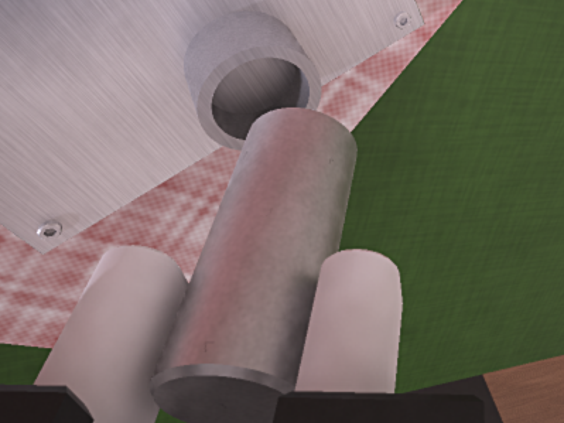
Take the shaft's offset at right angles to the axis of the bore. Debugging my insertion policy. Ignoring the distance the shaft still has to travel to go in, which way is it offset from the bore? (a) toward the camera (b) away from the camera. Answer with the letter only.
a

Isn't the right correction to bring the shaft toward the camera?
No

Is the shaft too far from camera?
No

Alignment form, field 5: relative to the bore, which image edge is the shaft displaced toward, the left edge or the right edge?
Right edge

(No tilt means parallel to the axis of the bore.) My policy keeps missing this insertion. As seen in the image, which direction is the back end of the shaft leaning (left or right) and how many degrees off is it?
Left, 32 degrees

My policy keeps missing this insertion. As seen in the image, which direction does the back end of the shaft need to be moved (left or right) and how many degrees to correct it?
Right, 32 degrees
